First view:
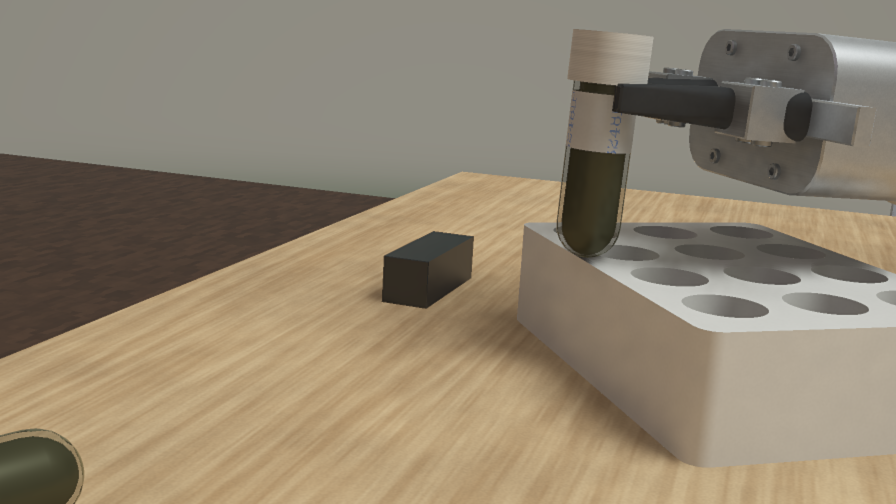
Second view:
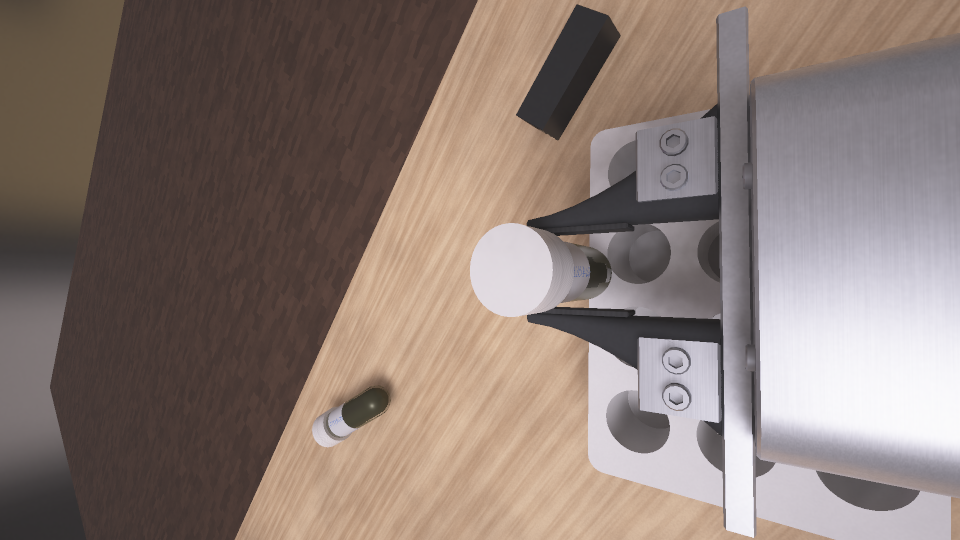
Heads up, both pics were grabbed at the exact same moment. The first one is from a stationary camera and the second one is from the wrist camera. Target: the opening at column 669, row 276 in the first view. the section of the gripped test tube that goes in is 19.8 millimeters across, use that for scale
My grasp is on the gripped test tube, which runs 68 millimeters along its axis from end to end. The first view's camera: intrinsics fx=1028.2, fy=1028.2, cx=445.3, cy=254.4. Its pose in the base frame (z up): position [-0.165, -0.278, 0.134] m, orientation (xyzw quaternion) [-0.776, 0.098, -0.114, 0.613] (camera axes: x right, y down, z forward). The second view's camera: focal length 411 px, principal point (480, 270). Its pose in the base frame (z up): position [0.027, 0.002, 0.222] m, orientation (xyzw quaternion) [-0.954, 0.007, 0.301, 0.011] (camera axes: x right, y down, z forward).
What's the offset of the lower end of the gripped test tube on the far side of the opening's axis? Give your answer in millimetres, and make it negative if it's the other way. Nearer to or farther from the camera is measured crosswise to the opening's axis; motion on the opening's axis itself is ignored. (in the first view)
13.3
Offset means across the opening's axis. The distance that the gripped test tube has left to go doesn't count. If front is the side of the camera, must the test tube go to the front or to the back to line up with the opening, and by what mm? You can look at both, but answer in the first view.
To the front, 13.3 mm.
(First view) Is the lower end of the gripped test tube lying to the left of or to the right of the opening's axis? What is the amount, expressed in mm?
25.8 mm left
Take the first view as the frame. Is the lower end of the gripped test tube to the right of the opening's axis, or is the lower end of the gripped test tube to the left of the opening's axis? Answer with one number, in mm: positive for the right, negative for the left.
-25.8
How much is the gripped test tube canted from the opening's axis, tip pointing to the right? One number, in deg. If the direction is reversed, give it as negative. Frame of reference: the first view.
-2
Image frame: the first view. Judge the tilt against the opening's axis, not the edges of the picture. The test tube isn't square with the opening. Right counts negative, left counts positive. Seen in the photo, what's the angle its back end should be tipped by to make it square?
2°
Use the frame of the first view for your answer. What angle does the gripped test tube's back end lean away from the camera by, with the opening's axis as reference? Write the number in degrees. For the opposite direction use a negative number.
1
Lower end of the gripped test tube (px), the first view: (584, 256)
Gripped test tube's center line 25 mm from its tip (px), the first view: (594, 176)
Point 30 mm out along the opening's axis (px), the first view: (680, 175)
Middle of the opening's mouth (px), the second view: (637, 337)
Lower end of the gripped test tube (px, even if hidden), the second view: (591, 273)
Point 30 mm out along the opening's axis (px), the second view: (611, 348)
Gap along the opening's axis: 0.7 mm
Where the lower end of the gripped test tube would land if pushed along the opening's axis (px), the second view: (592, 273)
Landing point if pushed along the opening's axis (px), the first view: (584, 258)
